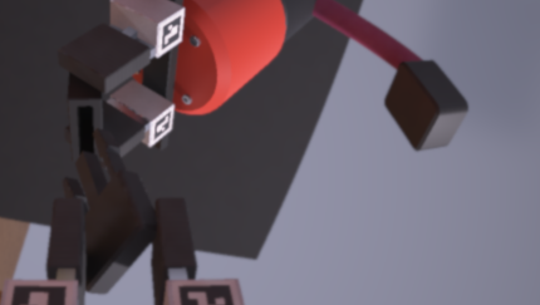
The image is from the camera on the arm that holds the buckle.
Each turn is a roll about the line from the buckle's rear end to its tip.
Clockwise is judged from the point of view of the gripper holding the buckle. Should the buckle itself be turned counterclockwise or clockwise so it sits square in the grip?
Counterclockwise
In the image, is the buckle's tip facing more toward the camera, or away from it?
Away
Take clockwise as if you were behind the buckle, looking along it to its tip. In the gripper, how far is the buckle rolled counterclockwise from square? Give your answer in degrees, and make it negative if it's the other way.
-30
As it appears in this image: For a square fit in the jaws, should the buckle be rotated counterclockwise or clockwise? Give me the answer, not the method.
Counterclockwise
